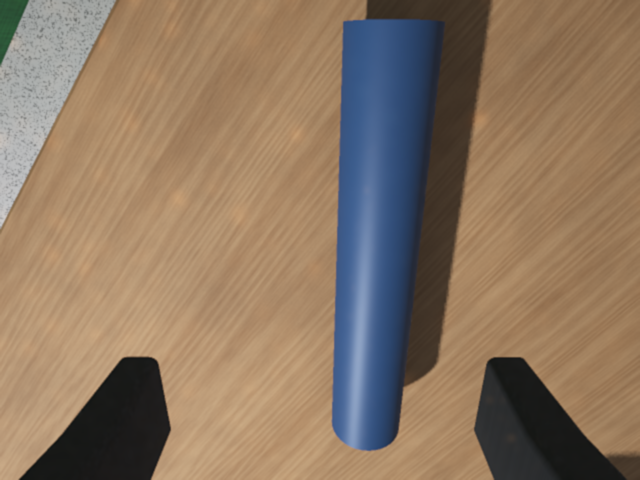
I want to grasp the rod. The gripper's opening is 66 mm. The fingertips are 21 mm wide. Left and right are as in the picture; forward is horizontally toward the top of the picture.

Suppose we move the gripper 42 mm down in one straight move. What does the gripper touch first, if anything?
Nothing

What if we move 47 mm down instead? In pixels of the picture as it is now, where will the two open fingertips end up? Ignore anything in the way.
(215, 284) and (429, 284)

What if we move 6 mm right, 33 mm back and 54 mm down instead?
(245, 357) and (431, 357)
